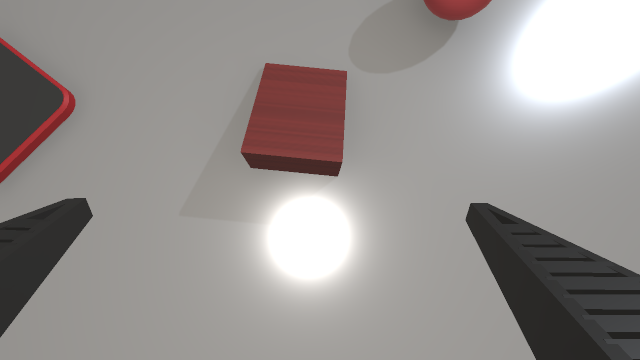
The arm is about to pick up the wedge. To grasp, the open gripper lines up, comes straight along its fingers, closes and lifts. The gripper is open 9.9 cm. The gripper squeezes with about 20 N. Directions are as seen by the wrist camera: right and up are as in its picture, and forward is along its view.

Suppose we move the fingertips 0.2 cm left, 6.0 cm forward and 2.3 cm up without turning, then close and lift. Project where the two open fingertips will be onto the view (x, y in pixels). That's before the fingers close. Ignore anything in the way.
(180, 142) and (404, 146)

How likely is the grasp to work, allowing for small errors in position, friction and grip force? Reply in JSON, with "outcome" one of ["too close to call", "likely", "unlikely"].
{"outcome": "unlikely"}

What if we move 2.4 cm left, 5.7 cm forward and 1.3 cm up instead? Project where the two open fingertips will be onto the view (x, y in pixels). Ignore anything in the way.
(125, 166) and (354, 170)

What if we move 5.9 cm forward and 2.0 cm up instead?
(183, 150) and (409, 154)

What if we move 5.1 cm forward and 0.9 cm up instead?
(175, 176) and (413, 179)

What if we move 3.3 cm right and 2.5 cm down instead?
(216, 304) and (591, 306)
